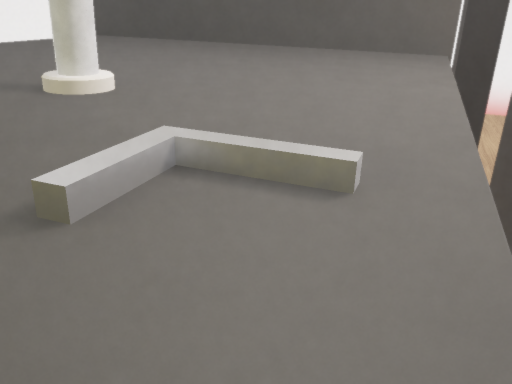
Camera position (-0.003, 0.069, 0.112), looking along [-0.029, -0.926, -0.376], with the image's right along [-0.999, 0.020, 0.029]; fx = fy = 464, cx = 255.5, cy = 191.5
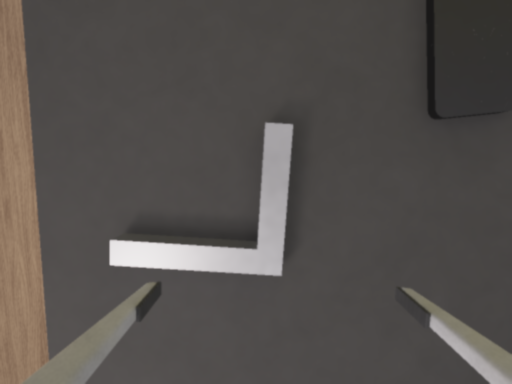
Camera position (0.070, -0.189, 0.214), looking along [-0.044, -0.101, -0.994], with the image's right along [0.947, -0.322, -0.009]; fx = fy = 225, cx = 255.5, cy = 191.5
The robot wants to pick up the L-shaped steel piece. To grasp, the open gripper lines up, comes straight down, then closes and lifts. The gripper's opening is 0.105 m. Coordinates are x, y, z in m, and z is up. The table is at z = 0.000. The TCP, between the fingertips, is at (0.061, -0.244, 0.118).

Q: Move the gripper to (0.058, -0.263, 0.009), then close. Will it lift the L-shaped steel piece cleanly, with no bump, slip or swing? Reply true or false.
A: false

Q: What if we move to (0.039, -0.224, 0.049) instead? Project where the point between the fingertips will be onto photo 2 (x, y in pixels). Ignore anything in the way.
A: (234, 225)

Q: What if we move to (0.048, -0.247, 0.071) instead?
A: (254, 261)
